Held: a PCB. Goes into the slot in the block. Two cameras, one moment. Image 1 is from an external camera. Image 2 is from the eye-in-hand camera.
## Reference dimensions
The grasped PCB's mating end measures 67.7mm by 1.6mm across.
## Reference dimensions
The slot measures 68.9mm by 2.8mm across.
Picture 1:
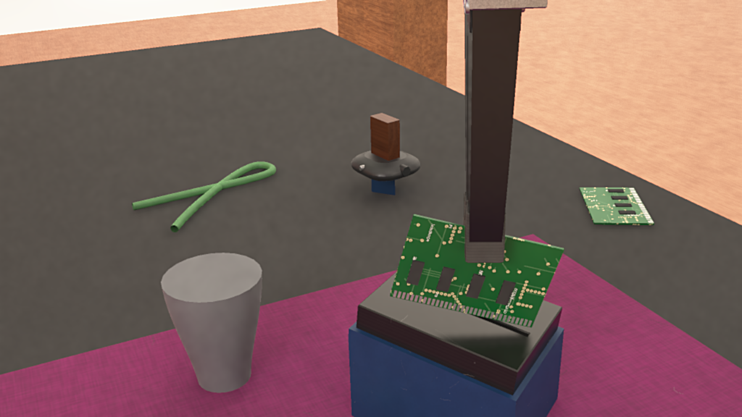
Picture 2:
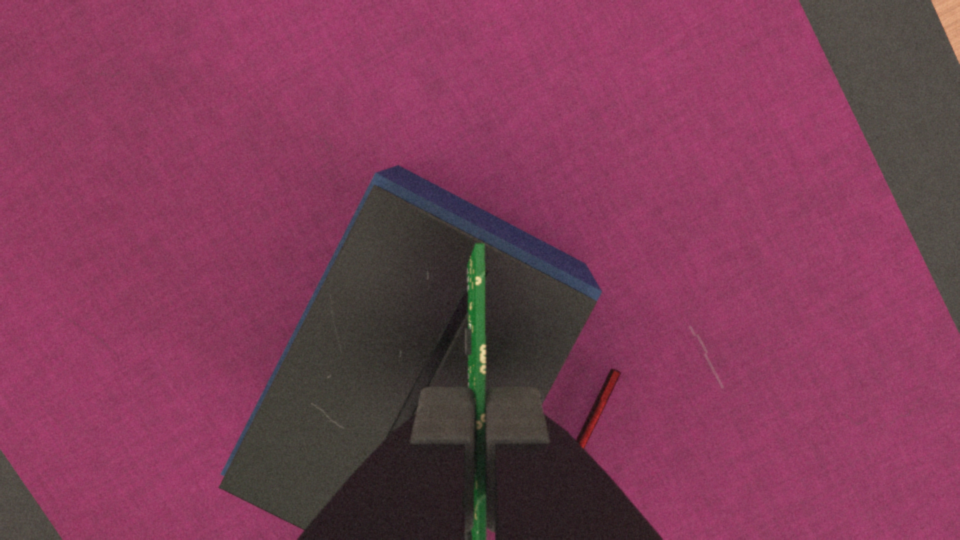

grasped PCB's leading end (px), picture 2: [471, 411]
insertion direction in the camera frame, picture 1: [-0.07, 0.88, 0.47]
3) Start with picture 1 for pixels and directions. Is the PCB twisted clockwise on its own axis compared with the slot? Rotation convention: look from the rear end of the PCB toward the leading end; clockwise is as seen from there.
no
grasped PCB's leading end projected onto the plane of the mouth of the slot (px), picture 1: [458, 324]
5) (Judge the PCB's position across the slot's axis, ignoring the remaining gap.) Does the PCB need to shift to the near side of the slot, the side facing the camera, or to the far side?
far
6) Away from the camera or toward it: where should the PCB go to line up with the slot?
Away from it
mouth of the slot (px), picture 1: [460, 308]
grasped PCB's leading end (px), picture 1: [460, 311]
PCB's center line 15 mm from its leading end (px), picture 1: [470, 285]
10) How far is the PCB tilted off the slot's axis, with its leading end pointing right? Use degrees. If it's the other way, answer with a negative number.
-9
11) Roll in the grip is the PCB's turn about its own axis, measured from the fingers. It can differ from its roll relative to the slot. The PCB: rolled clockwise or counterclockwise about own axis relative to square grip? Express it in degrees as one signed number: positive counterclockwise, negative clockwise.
0
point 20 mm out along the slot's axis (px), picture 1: [466, 273]
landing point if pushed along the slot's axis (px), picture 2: [471, 403]
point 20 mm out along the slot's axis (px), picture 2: [410, 419]
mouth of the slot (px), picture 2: [415, 397]
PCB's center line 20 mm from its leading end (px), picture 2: [475, 420]
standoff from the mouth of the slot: 7.4 mm
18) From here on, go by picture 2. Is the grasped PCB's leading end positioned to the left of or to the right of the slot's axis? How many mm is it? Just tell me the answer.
13.2 mm right
